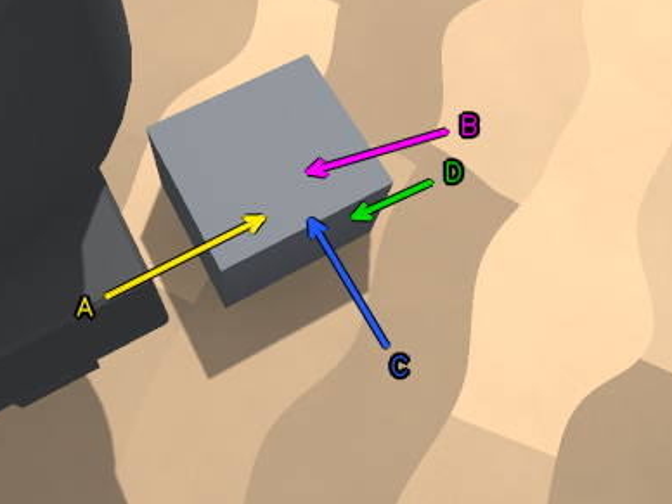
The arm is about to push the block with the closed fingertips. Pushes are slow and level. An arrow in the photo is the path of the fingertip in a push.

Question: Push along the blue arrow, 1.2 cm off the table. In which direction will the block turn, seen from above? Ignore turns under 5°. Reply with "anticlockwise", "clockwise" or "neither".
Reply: anticlockwise
